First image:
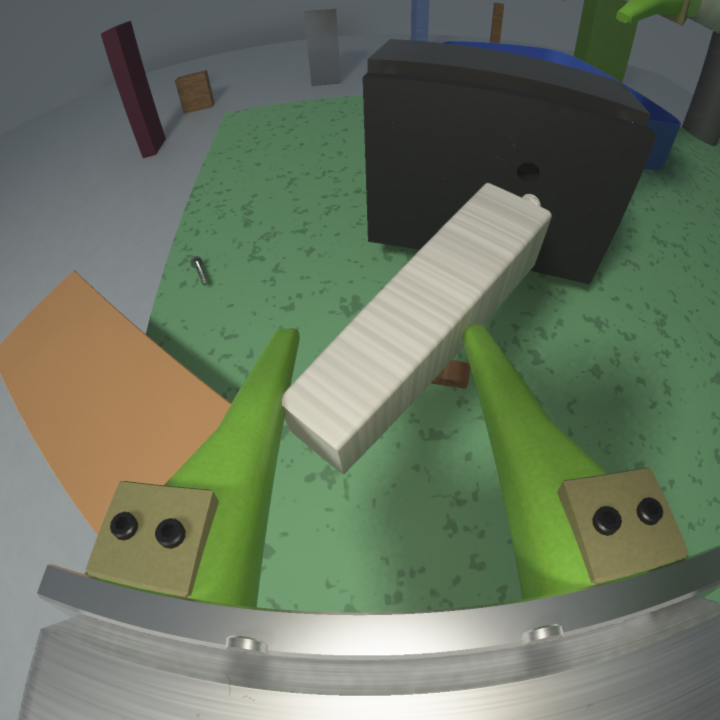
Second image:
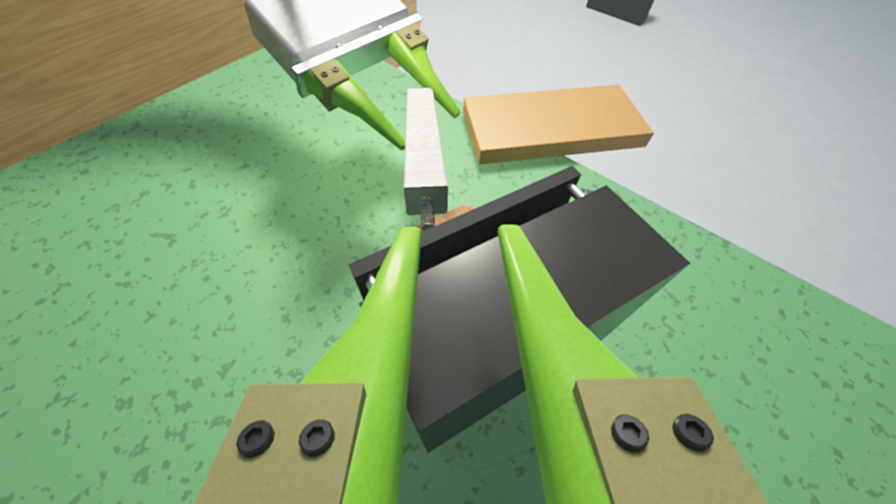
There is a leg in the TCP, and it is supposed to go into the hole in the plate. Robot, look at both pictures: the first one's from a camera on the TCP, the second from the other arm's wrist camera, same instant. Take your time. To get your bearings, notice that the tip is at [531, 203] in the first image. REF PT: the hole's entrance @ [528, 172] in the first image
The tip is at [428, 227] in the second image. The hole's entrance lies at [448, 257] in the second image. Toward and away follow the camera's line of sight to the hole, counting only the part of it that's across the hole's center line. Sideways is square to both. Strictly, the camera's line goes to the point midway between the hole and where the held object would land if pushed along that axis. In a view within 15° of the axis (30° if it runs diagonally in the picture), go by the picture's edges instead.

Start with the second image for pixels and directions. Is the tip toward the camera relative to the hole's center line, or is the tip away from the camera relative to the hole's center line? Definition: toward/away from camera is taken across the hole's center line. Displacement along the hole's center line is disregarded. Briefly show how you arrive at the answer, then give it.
The second image: tip at [428, 227], hole at [448, 257]
The first image: tip at [531, 203], hole at [528, 172]
Let g be the gap along the axis, d the offset away from the second image's camera, and s the offset to the right in the second image
s ≈ -0.3 mm
In the second image it looks 19.8 mm out along the axis: 0.9 g - 0.45 d = 19.8
In the first image it looks 11.7 mm out along the axis: 0.48 g + 0.7 d - 0.53 s = 11.7
Solving: g = 22.5 mm, d = 1.0 mm
Final answer: Away

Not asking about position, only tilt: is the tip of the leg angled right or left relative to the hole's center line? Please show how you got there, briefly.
Tip at [428, 227]
50 mm back along its center line: [424, 163]
If it were straight, that would be at [389, 169]
The difference has a component of 33.2 px right
At about 1.63 px/mm, that's 33.2 / 1.63 = 20.4 mm
Its back end leans asin(20.4 / 50) = 24° that way, so its tip points left
Final answer: Left

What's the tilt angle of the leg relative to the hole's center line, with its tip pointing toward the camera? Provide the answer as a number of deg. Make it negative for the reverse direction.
9
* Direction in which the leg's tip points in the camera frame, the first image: [0.63, -0.65, 0.42]
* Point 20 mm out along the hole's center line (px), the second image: [430, 230]
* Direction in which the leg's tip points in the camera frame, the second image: [0.08, 0.84, -0.54]
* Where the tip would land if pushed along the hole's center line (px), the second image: [448, 259]
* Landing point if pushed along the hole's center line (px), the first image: [527, 174]
